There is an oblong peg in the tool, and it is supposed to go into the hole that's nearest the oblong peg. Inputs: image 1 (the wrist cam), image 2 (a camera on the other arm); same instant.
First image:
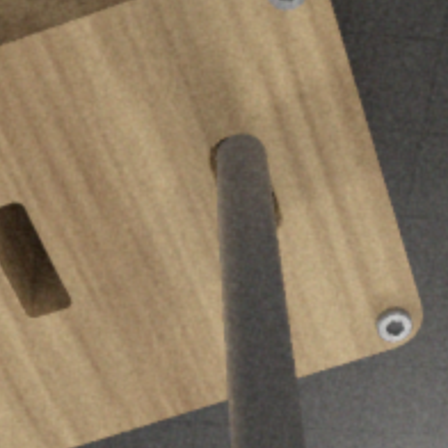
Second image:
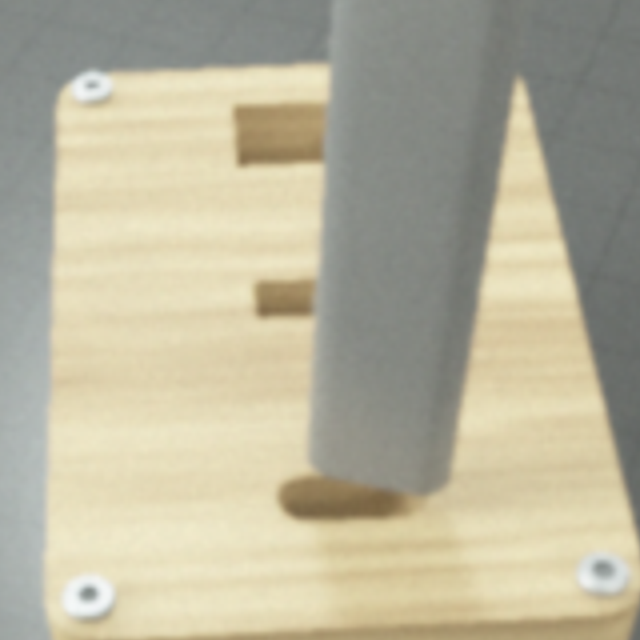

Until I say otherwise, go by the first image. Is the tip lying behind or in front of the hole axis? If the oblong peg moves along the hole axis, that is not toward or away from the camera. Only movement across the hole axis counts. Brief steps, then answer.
The first image: tip at (242, 189), hole at (246, 189)
The second image: tip at (378, 464), hole at (352, 495)
Let g be the gap along the axis, d the offset away from the first image's camera, and s the offset to the right in the first image
s ≈ -0.6 mm
In the first image it looks -0.1 mm out along the axis: 0.48 g + 0.88 d = -0.1
In the second image it looks 4.0 mm out along the axis: 0.68 g + 0.04 d - 0.73 s = 4.0
Solving: g = 5.4 mm, d = -3.1 mm
So: in front

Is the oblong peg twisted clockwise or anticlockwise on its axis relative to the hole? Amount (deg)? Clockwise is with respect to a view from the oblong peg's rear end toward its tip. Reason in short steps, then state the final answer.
Across its tip, its midline runs from (217, 189) to (267, 189)
Matched to the hole, that would run from (218, 197) to (265, 181)
So it's rolled about 18° clockwise
So: clockwise, 18 degrees

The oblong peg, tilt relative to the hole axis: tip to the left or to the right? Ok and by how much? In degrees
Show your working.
Tip at (242, 189)
50 mm back along its center line: (259, 371)
If it were straight, that would be at (269, 378)
The difference has a component of 9.4 px to the left
At about 7.96 px/mm, that's 9.4 / 7.96 = 1.2 mm
Its rear end leans asin(1.2 / 50) = 1° that way, so its tip points to the right
So: right, 1 degree

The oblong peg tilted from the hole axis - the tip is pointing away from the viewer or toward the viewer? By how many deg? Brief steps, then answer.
If it were straight, the oblong peg would be seen about 28° from end-on
It's seen about 27° from end-on
Its rear end leans 28 - 27 = 1° toward the viewer, so its tip points away from the viewer
So: away, 1 degree

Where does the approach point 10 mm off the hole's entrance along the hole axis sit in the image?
(250, 220)

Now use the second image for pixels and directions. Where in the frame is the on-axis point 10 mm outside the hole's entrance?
(355, 440)

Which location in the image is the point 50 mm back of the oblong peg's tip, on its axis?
(417, 112)

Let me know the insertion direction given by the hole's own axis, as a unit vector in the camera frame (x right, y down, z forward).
[0.02, 0.57, 0.82]

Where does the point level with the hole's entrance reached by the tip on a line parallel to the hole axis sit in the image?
(375, 494)

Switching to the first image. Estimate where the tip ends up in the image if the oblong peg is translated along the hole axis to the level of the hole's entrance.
(239, 173)
